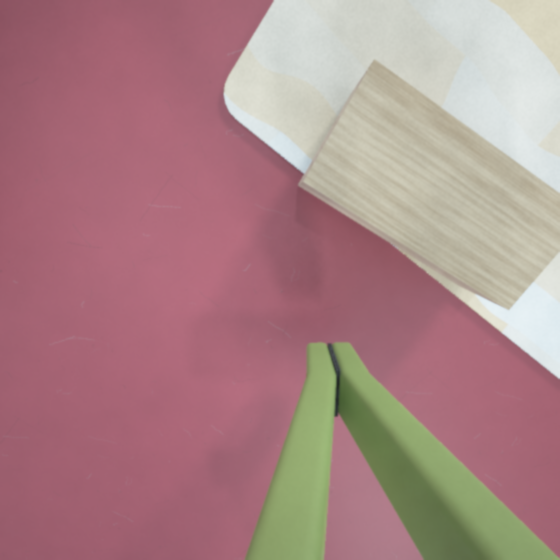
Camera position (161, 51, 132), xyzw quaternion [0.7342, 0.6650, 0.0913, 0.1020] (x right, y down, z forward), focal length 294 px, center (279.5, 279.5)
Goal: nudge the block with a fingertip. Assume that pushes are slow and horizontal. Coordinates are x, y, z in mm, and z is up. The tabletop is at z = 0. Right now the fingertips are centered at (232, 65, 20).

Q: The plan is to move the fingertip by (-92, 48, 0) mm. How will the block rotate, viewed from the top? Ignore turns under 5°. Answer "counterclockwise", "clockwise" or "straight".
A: clockwise

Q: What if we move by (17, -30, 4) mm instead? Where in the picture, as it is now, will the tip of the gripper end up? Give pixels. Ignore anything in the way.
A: (262, 407)
